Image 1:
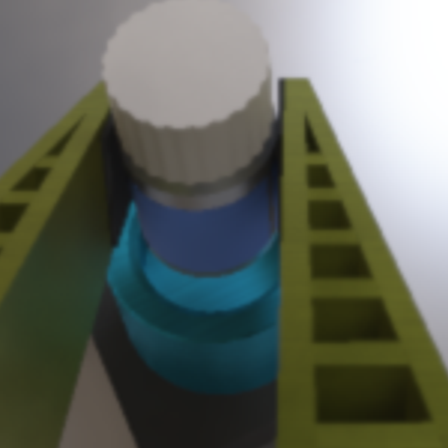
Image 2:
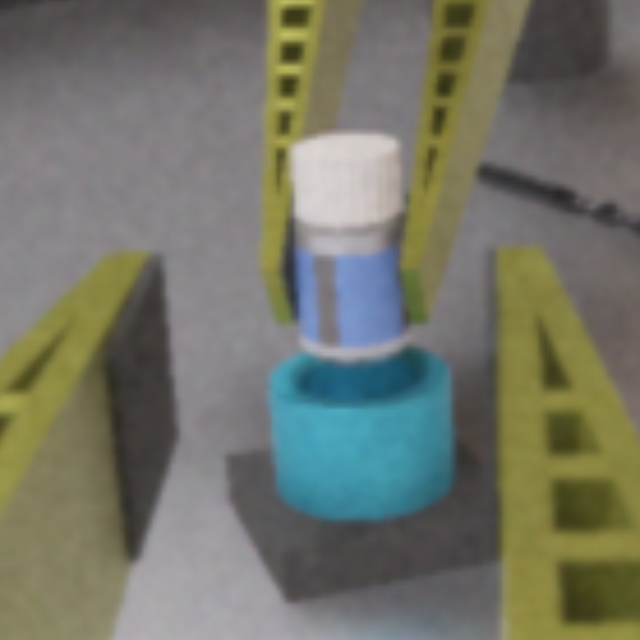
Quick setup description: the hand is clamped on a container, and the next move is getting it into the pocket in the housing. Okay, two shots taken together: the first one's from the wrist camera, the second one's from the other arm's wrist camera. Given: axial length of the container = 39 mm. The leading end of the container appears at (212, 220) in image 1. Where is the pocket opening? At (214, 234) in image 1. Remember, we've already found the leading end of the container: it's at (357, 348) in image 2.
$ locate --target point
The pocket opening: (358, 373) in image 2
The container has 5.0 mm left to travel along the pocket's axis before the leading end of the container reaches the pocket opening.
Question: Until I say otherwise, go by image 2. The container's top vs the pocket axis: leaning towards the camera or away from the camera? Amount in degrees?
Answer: 0.0°
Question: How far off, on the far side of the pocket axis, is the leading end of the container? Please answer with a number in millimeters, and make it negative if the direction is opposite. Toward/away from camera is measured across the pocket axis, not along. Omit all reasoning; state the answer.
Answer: 0
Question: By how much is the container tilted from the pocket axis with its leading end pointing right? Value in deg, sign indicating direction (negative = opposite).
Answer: 0.0
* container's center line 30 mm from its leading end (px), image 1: (193, 104)
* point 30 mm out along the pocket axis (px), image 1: (197, 125)
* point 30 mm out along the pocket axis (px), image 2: (349, 221)
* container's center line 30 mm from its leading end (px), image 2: (347, 195)
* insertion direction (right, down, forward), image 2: [0.03, 0.94, 0.33]
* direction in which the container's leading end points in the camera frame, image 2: [0.03, 0.94, 0.33]
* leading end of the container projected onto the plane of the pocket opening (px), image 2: (358, 372)
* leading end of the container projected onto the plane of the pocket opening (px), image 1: (214, 236)
